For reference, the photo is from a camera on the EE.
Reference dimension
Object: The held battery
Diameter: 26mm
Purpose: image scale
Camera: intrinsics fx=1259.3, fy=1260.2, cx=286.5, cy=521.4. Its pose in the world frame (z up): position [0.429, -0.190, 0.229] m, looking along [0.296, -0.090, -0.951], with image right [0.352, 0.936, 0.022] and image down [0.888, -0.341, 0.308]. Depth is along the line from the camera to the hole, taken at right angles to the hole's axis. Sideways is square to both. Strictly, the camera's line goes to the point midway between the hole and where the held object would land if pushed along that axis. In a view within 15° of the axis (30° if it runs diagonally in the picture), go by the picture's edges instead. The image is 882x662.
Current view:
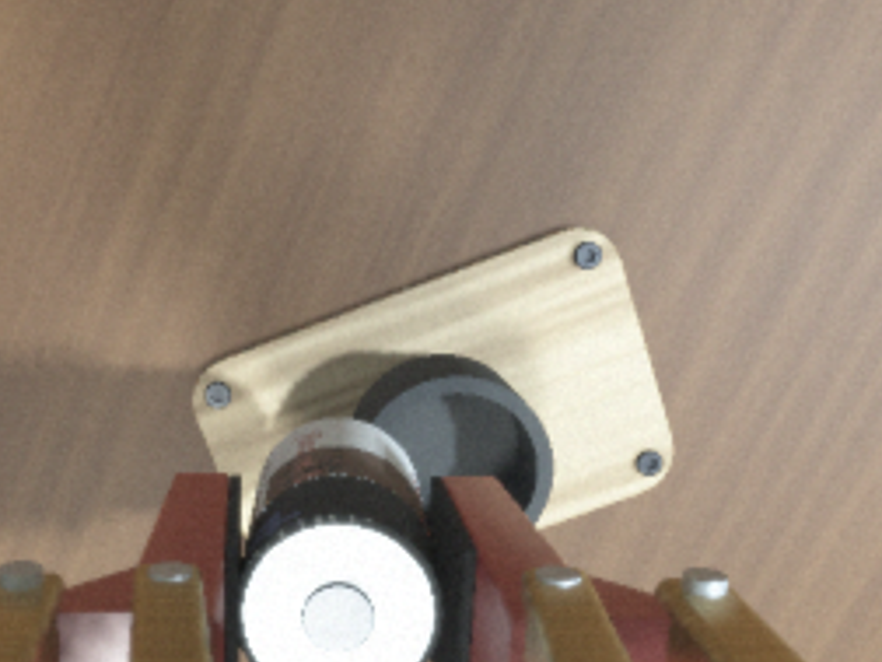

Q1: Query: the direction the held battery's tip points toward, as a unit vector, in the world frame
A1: [0.02, 0.06, -1.00]

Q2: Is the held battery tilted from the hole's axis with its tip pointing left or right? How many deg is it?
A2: right, 3°

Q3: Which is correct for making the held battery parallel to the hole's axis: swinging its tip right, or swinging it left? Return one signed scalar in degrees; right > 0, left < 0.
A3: -3

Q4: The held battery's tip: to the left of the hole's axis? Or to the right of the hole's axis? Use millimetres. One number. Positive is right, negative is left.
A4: -19.4

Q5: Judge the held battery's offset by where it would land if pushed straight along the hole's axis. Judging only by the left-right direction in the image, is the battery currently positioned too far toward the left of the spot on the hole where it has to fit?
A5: Yes

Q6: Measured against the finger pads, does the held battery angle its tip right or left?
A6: right

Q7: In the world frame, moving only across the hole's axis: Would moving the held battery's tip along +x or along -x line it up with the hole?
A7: +x

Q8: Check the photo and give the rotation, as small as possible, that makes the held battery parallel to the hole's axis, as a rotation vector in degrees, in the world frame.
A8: [-3, 1, 0]

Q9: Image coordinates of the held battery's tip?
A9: (337, 496)

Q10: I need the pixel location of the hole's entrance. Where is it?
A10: (455, 474)

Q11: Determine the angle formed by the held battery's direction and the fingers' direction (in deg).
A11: 3°

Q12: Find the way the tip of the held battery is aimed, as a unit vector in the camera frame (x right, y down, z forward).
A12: [0.04, -0.31, 0.95]

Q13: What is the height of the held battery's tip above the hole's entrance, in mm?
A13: 12.0 mm

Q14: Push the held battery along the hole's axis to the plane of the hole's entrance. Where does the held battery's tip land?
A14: (333, 475)
